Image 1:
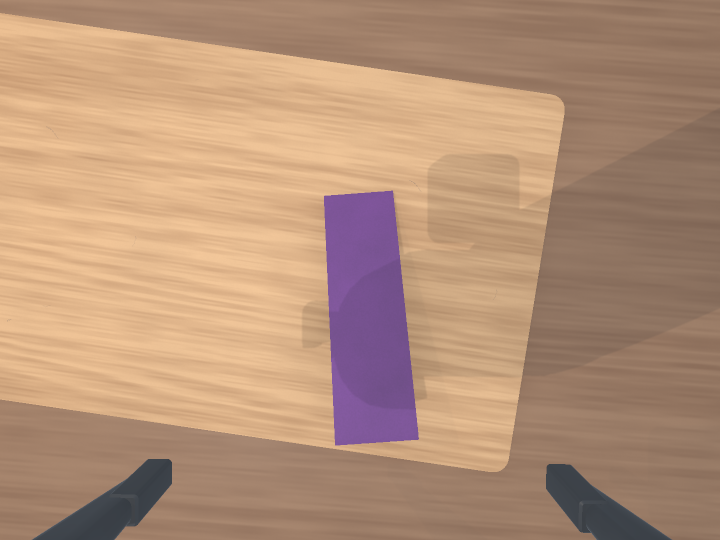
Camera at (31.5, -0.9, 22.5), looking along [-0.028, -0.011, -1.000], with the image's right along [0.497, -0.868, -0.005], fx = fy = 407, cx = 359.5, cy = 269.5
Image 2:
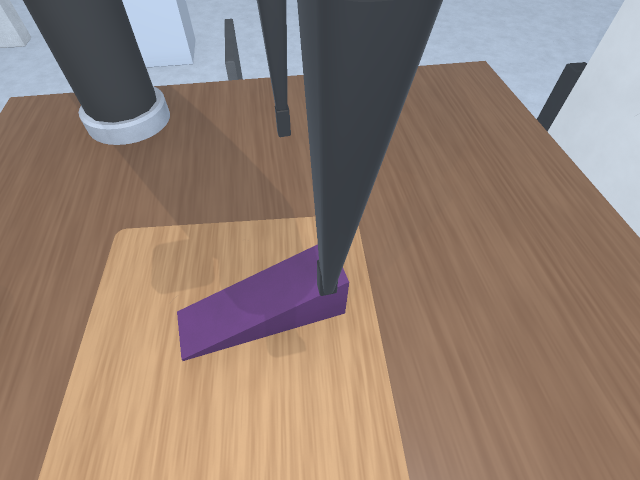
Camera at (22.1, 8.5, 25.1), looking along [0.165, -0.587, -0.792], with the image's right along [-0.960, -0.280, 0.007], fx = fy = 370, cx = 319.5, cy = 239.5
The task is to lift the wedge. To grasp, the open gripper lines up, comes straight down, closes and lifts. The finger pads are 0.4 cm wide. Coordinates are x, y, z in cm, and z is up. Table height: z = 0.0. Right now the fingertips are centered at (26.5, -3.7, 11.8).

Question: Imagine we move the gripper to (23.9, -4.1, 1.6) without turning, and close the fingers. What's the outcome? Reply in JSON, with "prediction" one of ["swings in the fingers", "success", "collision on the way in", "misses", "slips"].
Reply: {"prediction": "success"}

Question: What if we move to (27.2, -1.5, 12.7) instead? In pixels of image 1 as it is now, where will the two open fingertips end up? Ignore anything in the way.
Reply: (88, 419) and (497, 424)

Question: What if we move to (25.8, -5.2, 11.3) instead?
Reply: (214, 509) and (569, 514)

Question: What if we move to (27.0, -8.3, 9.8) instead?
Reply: (338, 496) and (652, 500)

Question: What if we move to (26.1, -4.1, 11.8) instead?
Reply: (180, 488) and (551, 493)

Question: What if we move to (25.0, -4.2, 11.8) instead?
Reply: (161, 525) and (533, 530)

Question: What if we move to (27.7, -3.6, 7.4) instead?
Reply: (240, 380) and (505, 383)

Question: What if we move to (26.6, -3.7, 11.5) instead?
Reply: (181, 459) and (542, 464)

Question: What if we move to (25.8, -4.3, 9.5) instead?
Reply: (211, 459) and (517, 463)
